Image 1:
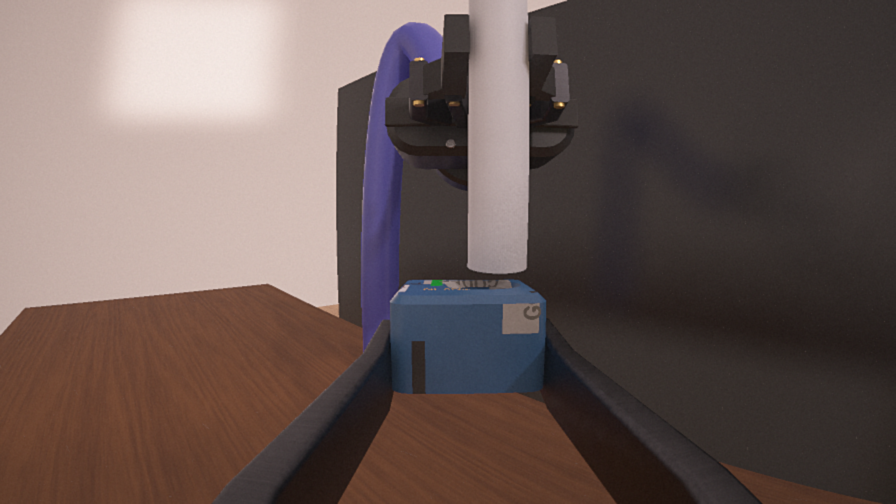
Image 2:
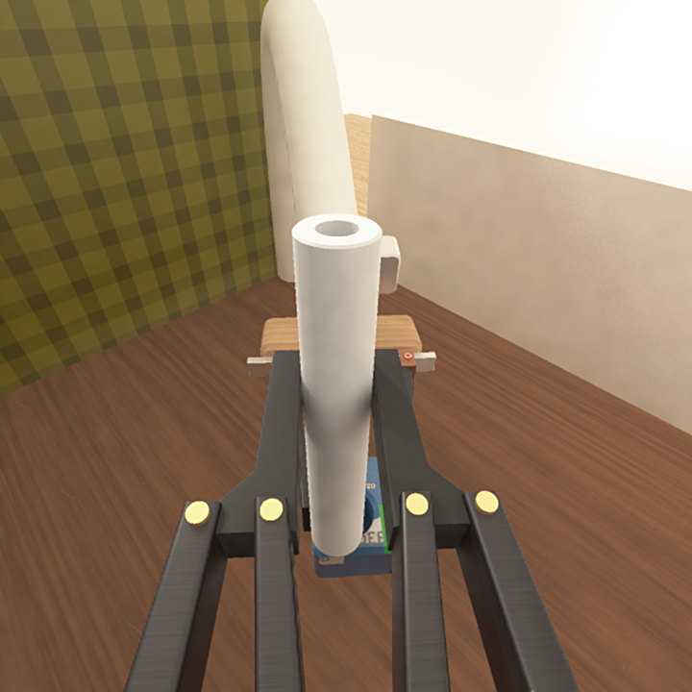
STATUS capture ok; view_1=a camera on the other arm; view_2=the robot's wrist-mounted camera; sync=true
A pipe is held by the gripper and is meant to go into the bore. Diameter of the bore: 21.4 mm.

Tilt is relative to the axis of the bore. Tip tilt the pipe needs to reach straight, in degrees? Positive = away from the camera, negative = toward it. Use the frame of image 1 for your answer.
-8.1°

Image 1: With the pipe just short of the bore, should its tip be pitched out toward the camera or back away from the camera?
Out toward the camera

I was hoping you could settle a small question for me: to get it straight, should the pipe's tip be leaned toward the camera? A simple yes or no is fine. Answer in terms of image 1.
Yes

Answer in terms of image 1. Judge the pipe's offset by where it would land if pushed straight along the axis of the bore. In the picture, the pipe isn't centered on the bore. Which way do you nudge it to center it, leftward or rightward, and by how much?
Leftward, 5 mm

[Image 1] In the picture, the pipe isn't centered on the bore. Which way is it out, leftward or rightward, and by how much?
Rightward, 5 mm

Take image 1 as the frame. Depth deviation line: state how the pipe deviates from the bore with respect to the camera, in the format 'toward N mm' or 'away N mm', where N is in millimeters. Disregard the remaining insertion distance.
away 11 mm

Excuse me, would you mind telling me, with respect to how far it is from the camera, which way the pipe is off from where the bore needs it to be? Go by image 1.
Too far from the camera
